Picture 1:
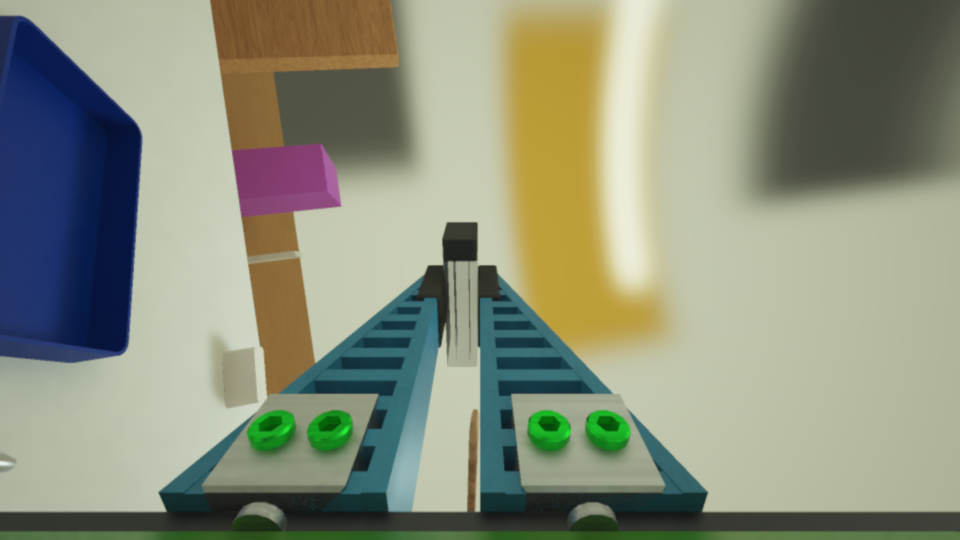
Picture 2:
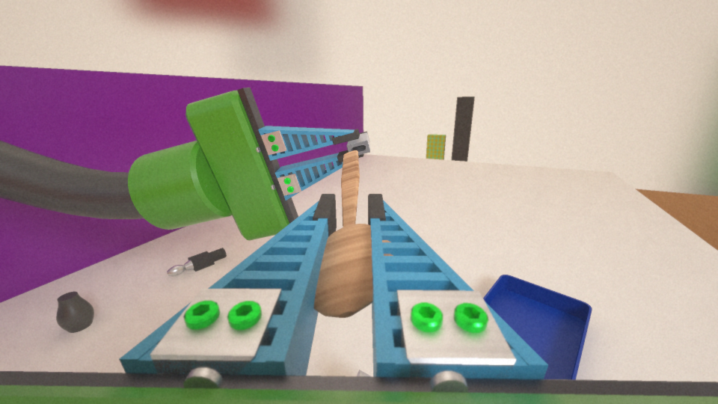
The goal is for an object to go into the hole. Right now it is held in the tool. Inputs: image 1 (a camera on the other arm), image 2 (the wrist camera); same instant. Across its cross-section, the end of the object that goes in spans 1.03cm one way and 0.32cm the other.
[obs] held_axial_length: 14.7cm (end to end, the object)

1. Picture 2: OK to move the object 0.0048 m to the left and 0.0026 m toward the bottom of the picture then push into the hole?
No. That move goes the wrong way. Tilt the object's back end 2 degrees to the left, pivoting on its leading end. Twist it 4 degrees clockwise, as seen from its back end. Shift the object 0.0048 m to the right and 0.0026 m toward the bottom of the picture. Then push it straight in.
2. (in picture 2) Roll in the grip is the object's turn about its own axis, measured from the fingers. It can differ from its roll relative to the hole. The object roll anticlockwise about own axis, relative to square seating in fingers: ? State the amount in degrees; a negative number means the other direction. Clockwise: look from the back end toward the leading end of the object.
18
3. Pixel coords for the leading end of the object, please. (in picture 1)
(474, 415)
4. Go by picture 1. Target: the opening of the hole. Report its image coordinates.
(463, 351)
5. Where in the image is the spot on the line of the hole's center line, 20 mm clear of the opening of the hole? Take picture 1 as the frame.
(464, 398)
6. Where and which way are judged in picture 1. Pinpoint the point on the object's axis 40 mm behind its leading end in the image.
(472, 491)
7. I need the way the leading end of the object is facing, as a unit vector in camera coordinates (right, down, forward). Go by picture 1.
[0.03, -0.90, -0.43]
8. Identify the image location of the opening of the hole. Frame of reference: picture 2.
(358, 149)
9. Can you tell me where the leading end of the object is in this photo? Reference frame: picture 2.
(350, 152)
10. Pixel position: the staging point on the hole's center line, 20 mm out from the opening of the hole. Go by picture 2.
(357, 155)
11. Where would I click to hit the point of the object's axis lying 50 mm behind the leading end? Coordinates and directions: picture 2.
(350, 176)
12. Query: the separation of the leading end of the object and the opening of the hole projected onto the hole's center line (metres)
0.0239 m
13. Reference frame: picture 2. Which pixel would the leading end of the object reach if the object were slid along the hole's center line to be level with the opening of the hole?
(352, 145)
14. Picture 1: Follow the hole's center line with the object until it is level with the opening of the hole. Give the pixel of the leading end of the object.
(474, 359)
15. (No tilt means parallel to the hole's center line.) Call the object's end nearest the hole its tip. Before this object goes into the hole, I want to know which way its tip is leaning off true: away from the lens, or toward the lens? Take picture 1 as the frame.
Toward the lens
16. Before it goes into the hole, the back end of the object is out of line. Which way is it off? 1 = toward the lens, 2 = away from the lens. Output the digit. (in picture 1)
2
